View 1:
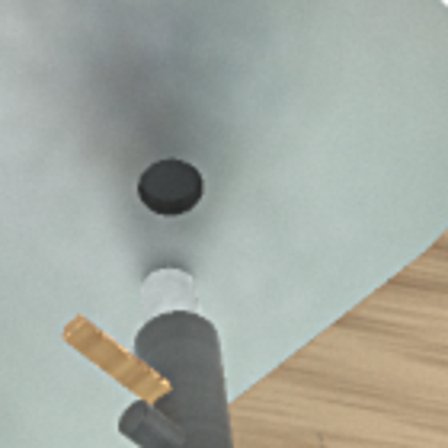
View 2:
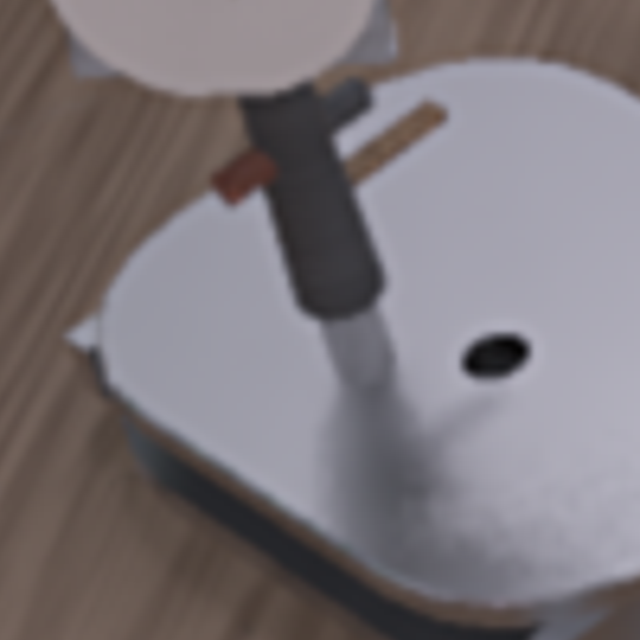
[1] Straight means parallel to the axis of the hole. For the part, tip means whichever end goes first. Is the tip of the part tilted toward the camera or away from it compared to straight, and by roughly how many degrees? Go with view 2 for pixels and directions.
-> Away from the camera, 3°

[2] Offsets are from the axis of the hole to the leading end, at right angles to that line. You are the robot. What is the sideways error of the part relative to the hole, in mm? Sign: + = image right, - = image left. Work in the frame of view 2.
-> -10.4 mm

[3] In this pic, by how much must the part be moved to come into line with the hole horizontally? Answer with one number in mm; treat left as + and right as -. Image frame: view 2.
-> -10.4 mm
